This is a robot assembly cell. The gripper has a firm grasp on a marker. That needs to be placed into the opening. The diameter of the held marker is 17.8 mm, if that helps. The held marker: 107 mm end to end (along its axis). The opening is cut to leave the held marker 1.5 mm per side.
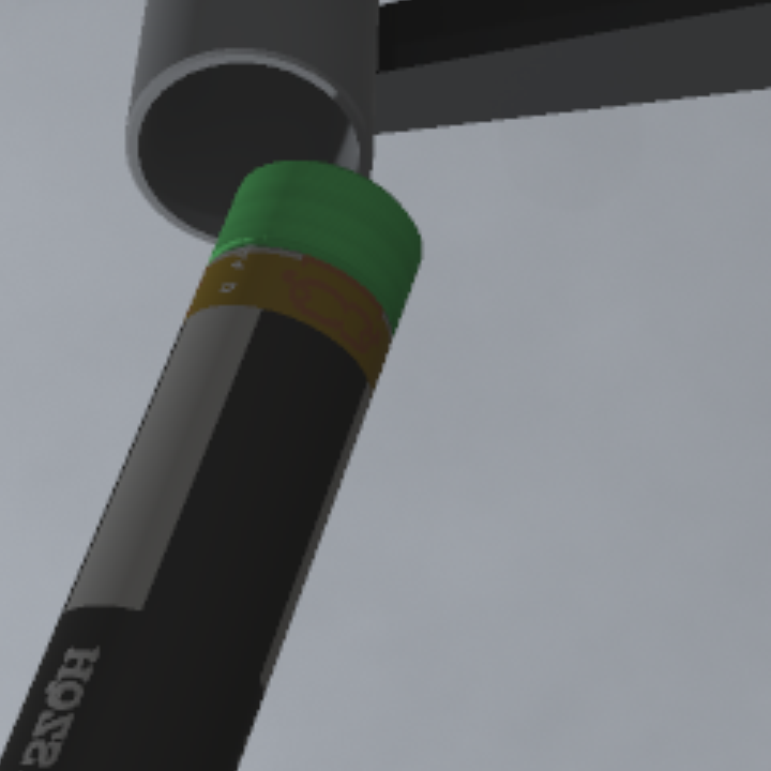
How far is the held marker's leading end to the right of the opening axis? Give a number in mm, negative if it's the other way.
8.1
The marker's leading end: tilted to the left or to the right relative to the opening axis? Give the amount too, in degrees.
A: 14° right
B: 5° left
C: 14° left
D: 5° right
A
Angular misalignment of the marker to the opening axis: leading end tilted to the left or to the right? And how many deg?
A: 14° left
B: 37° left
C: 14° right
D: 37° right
C
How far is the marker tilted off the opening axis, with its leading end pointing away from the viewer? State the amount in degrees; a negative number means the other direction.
-14
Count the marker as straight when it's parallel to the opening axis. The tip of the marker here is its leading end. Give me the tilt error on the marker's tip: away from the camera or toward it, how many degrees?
Toward the camera, 14°
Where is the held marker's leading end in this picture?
(332,219)
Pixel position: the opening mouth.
(249,156)
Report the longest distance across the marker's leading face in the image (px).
173 px
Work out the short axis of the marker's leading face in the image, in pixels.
101 px
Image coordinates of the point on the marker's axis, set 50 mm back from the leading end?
(147,695)
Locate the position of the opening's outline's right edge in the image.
(359,167)
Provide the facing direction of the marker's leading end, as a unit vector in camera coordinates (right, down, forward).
[0.28, -0.86, 0.43]
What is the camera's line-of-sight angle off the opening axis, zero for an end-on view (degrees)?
38°
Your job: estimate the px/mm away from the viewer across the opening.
8.6
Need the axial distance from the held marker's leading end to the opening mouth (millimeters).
8.1 mm
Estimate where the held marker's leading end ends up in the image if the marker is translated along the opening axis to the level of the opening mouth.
(335,163)
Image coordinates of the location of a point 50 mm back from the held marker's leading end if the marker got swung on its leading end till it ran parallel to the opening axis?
(309,643)
